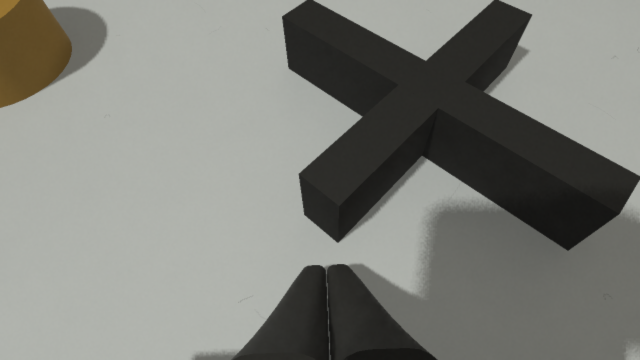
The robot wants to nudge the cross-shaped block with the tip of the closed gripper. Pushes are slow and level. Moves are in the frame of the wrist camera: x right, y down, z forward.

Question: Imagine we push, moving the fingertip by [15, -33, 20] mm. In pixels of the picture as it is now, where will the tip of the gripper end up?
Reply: [366, 181]

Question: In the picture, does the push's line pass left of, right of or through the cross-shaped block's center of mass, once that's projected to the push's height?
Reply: Left of it

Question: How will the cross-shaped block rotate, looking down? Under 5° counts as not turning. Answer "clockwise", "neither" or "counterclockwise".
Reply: clockwise

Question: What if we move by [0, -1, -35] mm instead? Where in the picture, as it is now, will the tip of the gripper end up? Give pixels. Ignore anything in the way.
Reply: [329, 325]

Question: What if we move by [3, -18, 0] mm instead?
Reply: [336, 228]

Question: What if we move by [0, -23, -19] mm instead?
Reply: [328, 218]

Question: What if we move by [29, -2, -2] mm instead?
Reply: [420, 280]

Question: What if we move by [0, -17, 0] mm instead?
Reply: [327, 232]
